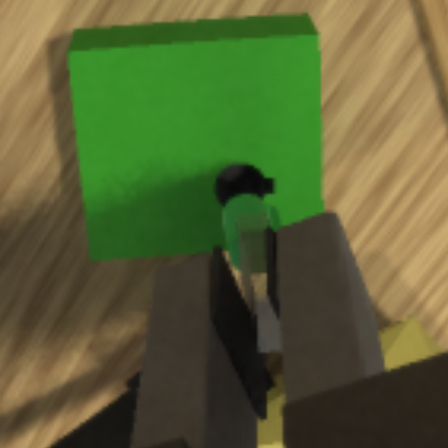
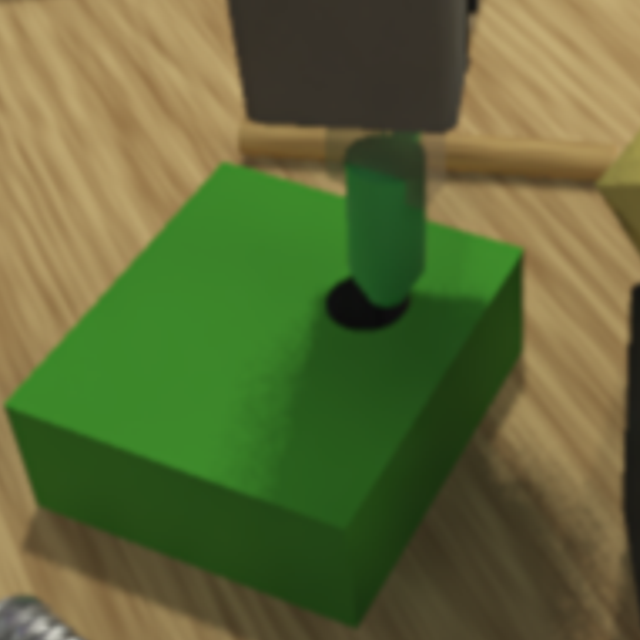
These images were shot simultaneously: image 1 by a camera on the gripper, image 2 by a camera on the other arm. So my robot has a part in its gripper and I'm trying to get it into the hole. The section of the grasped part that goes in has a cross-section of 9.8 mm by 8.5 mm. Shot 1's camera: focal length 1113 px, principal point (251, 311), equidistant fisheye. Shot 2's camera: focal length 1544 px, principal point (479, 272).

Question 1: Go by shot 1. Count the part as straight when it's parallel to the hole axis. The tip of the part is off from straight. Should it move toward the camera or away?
away

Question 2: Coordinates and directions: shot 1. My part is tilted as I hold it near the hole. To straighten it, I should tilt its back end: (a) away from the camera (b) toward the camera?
b

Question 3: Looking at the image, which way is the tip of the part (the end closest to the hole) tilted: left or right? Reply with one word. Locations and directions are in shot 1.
left

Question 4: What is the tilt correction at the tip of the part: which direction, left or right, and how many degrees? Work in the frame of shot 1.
Right, 2°

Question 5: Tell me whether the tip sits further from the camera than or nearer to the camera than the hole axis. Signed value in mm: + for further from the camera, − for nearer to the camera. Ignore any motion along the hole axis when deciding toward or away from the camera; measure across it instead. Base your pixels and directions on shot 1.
+2.5

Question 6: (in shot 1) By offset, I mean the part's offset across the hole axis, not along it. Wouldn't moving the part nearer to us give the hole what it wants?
Yes
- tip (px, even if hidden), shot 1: (242, 205)
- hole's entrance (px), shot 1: (240, 187)
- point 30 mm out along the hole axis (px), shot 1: (253, 259)
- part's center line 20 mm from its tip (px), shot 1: (255, 256)
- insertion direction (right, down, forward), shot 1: [-0.08, -0.47, 0.88]
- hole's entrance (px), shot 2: (367, 301)
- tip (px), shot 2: (387, 293)
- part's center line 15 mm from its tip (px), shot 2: (386, 185)
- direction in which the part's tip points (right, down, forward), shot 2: [-0.03, 0.74, 0.67]
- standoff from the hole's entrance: 2.2 mm
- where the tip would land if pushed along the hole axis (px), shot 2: (388, 307)
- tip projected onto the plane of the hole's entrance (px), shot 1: (241, 200)

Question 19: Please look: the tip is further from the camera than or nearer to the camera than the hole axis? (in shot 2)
nearer

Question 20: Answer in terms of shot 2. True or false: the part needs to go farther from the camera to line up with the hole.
True
